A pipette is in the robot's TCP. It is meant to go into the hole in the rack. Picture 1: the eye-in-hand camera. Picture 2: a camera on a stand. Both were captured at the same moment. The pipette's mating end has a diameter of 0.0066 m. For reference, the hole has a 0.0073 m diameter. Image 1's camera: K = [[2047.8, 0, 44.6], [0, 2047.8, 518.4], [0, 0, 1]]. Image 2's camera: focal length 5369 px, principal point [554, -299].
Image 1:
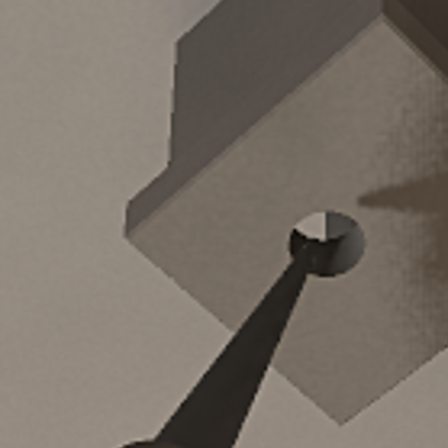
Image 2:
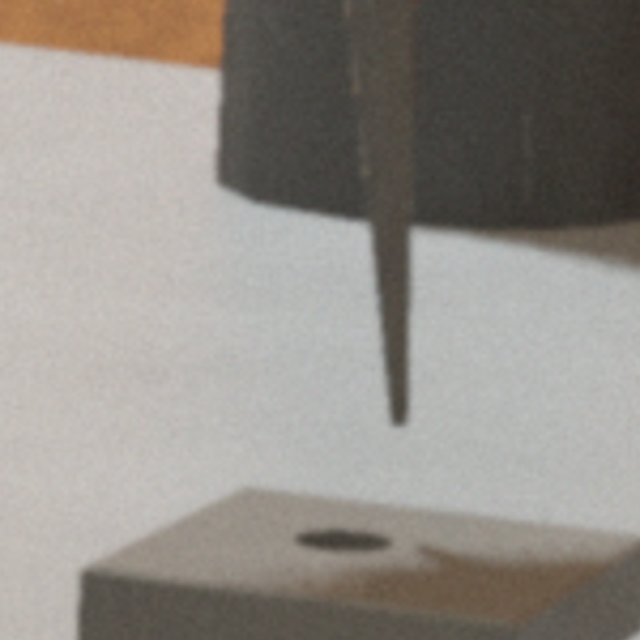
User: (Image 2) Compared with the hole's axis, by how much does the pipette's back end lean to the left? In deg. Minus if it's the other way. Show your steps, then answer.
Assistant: Tip at [399, 426]
20 mm back along its center line: [388, 157]
If it were straight, that would be at [412, 158]
The difference has a component of 24.7 px to the left
At about 13.48 px/mm, that's 24.7 / 13.48 = 1.8 mm
Its back end leans asin(1.8 / 20) = 5° that way, so its tip points to the right
=> 5
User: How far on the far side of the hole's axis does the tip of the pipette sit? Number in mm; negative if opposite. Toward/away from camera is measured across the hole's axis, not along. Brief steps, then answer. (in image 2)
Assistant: Image 2: tip at [399, 426], hole at [343, 541]
Image 1: tip at [314, 244], hole at [326, 244]
Let g be the gap along the axis, d the offset away from image 2's camera, and s the offset to the right in image 2
s ≈ 3.7 mm
In image 2 it looks 8.6 mm out along the axis: 0.98 g + 0.22 d = 8.6
In image 1 it looks -1.2 mm across the axis (right is positive): -0.86 d + 0.51 s = -1.2
Solving: g = 8.0 mm, d = 3.6 mm
=> 3.6
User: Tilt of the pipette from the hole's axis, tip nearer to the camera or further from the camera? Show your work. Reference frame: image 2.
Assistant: If it were straight, the pipette would be seen about 79° from end-on
It's seen about 95° from end-on
Its back end leans 95 - 79 = 16° further from the camera, so its tip points nearer to the camera
=> nearer
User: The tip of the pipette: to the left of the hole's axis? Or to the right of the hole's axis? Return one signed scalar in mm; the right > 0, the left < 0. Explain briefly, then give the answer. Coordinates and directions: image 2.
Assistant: Tip at [399, 426], hole at [343, 541]
Gap along the axis ≈ 8.0 mm
Pushed straight in, it lands at [394, 532]
Its miss has a component of 49.7 px to the right
Scale that way ≈ 13.57 px/mm
Offset = 49.7 / 13.57 = 3.7 mm
=> 3.7
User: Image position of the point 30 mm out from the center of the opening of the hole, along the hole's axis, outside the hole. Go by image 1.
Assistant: [336, 428]
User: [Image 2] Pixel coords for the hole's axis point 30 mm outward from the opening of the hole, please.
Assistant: [363, 135]
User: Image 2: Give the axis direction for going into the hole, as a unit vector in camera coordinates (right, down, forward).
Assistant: [-0.05, 1.00, 0.07]
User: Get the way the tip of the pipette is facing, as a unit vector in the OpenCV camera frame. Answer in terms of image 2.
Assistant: [0.05, 0.98, -0.22]
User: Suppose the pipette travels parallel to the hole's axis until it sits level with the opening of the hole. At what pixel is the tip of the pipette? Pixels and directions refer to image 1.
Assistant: [312, 200]
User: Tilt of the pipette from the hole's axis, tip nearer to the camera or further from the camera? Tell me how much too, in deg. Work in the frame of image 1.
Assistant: 4° further
